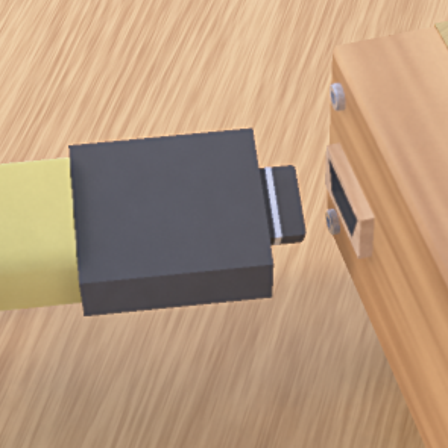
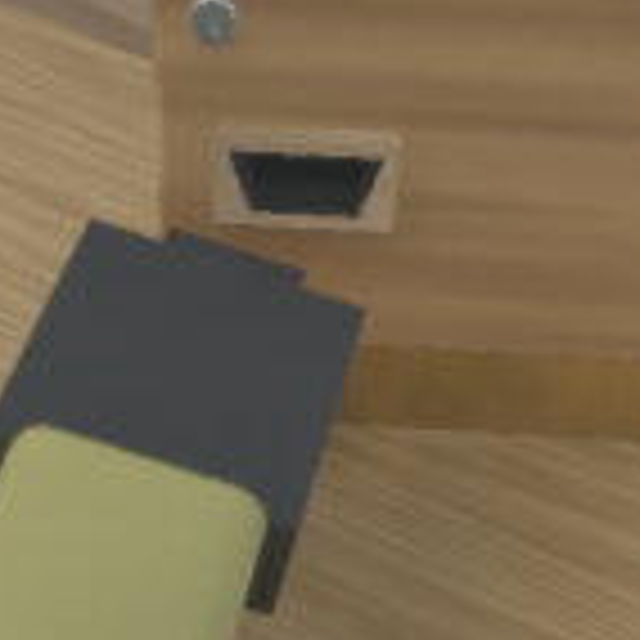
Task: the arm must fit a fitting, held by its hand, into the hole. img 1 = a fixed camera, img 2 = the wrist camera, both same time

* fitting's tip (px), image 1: (300, 208)
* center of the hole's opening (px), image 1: (342, 201)
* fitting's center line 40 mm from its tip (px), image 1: (49, 232)
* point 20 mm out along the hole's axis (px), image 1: (217, 228)
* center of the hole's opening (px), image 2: (305, 185)
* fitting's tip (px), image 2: (234, 271)
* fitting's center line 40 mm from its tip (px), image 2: (117, 563)
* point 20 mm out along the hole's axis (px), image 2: (292, 317)
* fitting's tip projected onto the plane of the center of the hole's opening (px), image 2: (238, 241)
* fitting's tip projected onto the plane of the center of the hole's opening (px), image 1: (329, 201)
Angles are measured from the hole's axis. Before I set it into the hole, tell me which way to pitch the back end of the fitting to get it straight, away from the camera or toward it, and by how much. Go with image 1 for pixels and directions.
Toward the camera by 6°
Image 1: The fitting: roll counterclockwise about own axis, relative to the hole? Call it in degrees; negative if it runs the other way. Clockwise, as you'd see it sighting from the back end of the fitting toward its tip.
-11
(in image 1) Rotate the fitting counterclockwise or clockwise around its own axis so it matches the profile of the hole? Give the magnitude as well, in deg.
counterclockwise, 11°
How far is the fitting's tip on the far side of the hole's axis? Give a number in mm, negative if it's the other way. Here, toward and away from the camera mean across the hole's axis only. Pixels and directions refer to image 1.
8.7
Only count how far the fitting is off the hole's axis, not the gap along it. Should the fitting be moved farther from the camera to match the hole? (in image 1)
No
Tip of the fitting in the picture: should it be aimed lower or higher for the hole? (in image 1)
higher
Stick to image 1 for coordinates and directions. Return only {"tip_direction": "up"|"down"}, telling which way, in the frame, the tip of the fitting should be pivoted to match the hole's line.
{"tip_direction": "up"}
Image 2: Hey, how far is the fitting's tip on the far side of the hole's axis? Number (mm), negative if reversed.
6.7
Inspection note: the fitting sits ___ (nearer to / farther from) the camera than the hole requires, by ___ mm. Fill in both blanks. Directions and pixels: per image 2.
Farther from, 6.7 mm
